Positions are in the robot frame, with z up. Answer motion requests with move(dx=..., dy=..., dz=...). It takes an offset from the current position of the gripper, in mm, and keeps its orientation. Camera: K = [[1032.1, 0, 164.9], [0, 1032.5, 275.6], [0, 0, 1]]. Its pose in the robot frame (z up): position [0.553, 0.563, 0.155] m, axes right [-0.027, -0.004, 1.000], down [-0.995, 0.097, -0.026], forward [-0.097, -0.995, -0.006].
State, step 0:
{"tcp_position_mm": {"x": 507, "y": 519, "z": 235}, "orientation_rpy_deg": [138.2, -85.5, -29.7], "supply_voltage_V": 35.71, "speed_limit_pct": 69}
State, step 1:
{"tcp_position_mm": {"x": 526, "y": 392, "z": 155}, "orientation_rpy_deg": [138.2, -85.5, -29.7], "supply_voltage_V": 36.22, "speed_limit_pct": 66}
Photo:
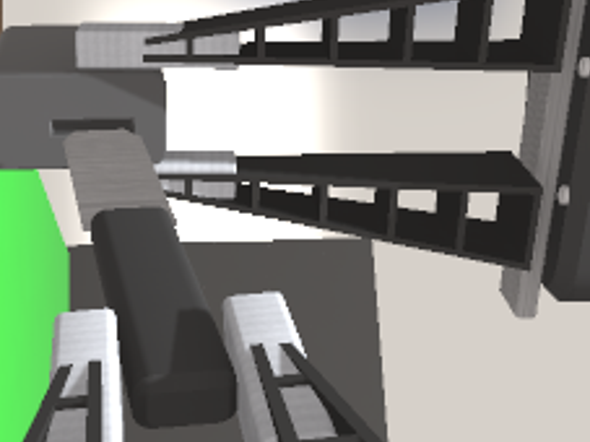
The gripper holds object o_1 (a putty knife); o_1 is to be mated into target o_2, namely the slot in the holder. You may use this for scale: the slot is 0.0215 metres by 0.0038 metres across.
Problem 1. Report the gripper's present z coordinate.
155

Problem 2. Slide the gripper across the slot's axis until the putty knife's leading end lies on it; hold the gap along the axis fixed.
move(dx=-2, dy=0, dz=-2)

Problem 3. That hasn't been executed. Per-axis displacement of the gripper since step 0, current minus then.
{"x": 19, "y": -127, "z": -80}
